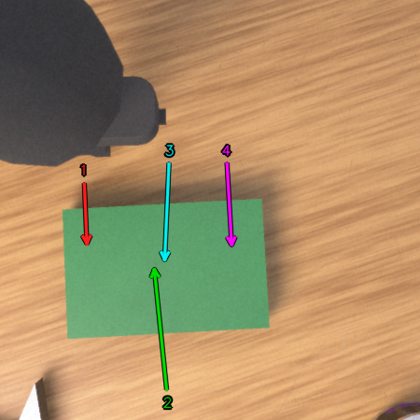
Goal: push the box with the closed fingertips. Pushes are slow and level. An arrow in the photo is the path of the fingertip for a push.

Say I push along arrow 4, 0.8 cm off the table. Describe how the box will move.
It slides, and turns clockwise by about 20° (seen from above).
